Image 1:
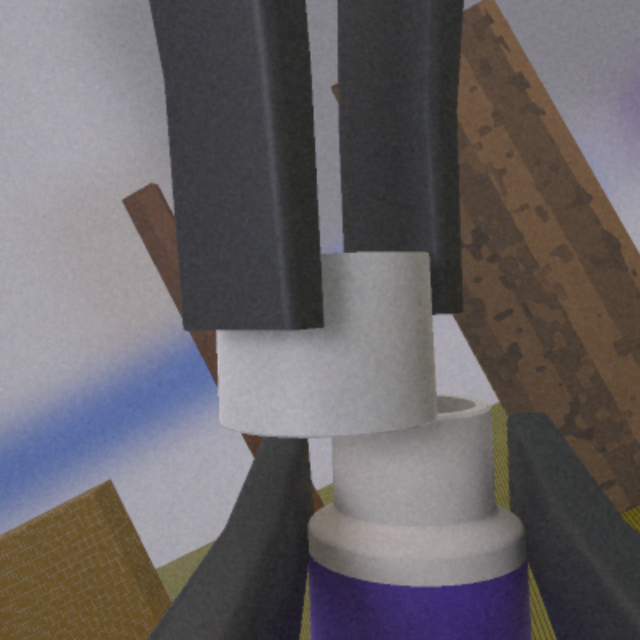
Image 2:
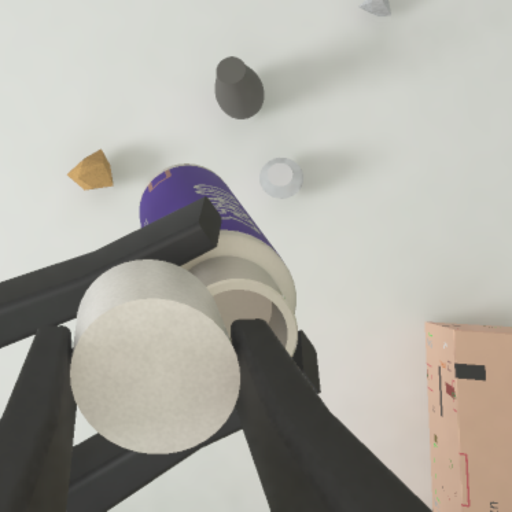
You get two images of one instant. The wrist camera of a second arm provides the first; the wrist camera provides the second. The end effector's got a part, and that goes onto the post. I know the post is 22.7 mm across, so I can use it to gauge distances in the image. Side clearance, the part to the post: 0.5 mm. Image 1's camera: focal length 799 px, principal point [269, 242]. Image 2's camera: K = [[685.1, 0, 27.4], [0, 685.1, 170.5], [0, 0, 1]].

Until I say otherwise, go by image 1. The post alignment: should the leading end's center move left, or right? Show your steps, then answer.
Leading end at [327, 418], post at [409, 404]
Gap along the axis ≈ 0.3 mm
Pushed straight on, it lands at [327, 420]
Its miss has a component of 81.9 px left
Scale that way ≈ 7.38 px/mm
Offset = 81.9 / 7.38 = 11.1 mm
So: Right
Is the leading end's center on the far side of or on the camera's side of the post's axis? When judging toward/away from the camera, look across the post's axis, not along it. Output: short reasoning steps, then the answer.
Image 1: leading end at [327, 418], post at [409, 404]
Image 2: leading end at [147, 327], post at [237, 335]
Let g be the gap along the axis, d the offset away from image 1's camera, and s the offset to the right in image 1
s ≈ -11.1 mm
In image 1 it looks -1.7 mm out along the axis: 0.99 g + 0.15 d + 0.01 s = -1.7
In image 2 it looks -15.4 mm across the axis (right is positive): 0.97 d + 0.23 s = -15.4
Solving: g = 0.4 mm, d = -13.2 mm
So: Camera's side
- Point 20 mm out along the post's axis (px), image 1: [403, 265]
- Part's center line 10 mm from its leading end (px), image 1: [324, 340]
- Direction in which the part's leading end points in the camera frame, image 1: [0.04, 1.00, -0.06]
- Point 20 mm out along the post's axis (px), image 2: [259, 387]
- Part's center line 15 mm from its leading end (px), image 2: [151, 362]
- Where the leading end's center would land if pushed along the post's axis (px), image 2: [147, 326]
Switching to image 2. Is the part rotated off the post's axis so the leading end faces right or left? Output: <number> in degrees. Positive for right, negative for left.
0
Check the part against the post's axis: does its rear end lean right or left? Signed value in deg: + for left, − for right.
0
